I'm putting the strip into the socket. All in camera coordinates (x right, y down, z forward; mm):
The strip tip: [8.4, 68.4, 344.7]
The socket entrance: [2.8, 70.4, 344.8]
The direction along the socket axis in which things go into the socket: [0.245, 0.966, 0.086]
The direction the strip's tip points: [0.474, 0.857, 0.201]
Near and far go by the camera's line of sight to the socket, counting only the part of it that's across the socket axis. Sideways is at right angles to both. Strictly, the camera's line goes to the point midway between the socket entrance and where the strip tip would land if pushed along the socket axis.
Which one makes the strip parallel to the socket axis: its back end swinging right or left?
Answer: Right

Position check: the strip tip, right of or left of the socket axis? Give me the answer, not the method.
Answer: Right

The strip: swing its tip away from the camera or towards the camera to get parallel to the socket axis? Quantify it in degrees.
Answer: Towards, 7 deg
